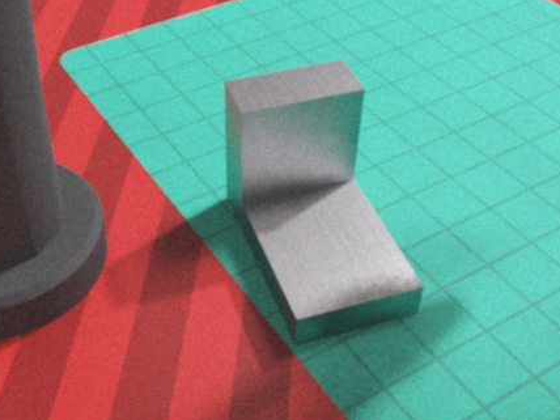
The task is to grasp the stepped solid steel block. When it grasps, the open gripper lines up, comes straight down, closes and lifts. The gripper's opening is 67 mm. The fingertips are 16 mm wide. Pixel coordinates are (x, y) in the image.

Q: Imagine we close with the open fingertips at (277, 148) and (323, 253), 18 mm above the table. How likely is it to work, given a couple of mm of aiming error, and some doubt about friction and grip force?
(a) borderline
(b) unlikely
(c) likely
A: c
